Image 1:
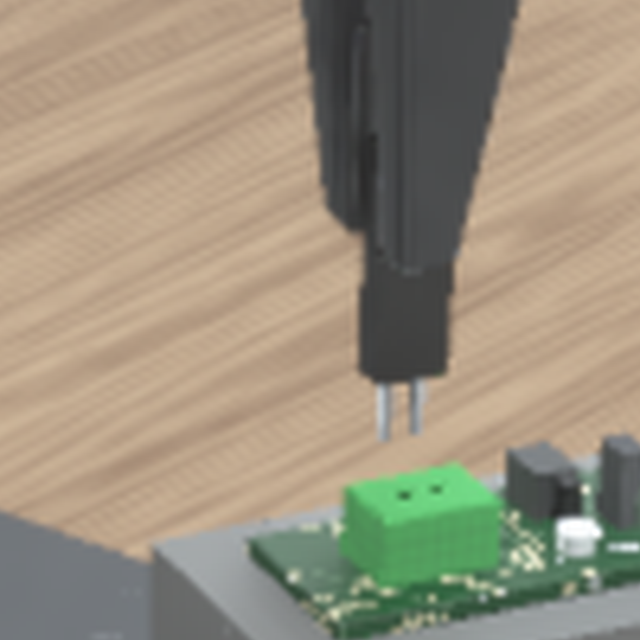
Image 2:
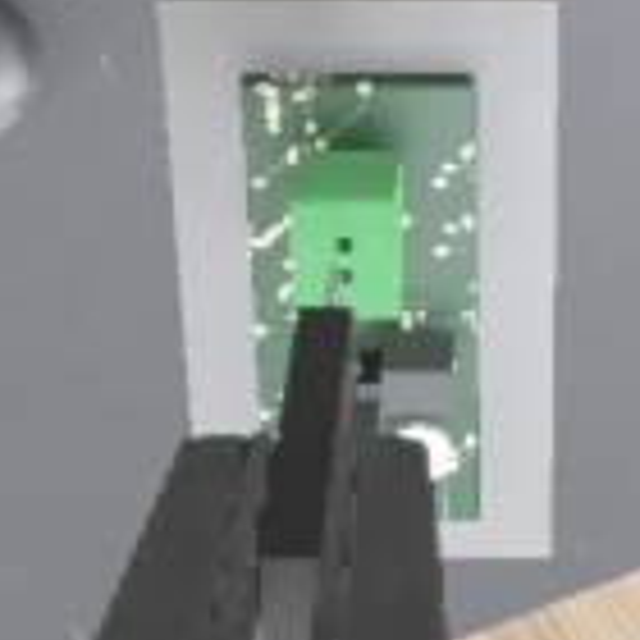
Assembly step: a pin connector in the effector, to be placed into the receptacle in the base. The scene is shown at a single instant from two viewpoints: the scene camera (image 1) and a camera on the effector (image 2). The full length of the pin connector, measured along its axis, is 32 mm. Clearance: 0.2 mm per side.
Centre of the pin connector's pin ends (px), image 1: (399, 436)
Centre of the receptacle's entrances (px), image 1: (422, 490)
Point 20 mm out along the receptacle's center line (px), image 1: (430, 309)
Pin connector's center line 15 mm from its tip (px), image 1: (405, 299)
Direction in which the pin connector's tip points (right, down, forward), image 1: [0.06, 0.85, 0.53]
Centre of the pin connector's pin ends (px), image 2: (335, 286)
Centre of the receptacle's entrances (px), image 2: (343, 262)
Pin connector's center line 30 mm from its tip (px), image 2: (294, 577)
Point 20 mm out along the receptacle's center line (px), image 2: (321, 428)
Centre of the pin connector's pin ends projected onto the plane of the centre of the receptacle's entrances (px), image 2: (342, 237)
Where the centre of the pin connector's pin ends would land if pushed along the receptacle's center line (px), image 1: (397, 495)
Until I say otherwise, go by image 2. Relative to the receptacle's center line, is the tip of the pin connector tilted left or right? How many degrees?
0.0°
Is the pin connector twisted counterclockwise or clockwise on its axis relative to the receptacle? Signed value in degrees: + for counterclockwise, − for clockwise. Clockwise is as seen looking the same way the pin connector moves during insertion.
0.0
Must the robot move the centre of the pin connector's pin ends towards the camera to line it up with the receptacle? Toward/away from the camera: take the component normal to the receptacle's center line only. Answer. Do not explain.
No
